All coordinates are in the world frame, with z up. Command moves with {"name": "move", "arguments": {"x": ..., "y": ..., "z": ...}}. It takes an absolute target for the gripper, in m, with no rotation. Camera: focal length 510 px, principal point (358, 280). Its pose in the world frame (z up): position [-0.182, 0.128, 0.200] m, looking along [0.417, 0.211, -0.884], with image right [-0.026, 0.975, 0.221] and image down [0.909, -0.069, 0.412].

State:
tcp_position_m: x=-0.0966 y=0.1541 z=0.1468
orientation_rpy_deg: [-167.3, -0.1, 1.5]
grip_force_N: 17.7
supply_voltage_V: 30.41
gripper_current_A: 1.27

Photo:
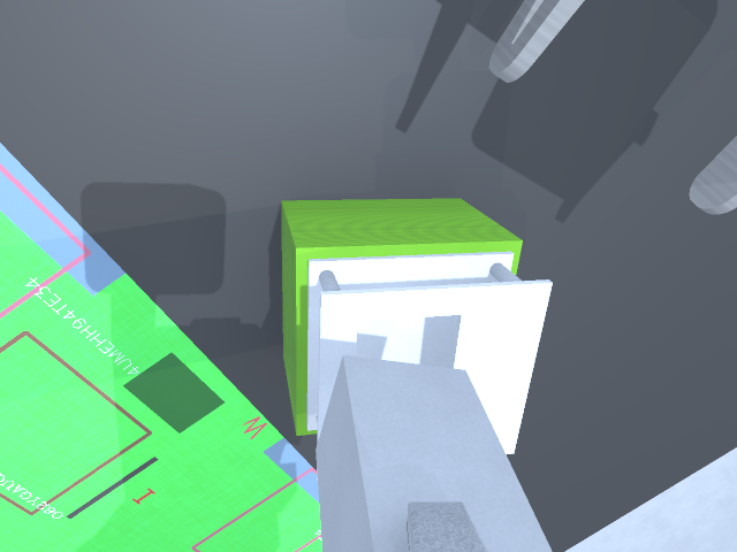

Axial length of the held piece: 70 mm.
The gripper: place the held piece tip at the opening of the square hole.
{"name": "move", "arguments": {"x": -0.0929, "y": 0.1665, "z": 0.1227}}
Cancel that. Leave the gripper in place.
{"name": "move", "arguments": {"x": -0.0966, "y": 0.1541, "z": 0.1468}}
